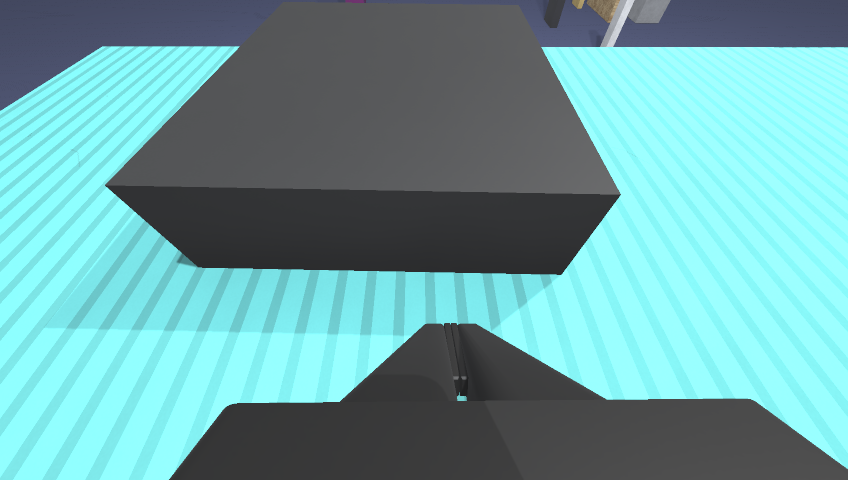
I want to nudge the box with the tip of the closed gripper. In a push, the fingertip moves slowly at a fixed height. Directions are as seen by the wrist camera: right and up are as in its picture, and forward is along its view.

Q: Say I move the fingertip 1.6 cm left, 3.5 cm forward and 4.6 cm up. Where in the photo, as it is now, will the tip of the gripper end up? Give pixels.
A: (410, 208)

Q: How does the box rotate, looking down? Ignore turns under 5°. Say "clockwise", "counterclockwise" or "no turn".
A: no turn
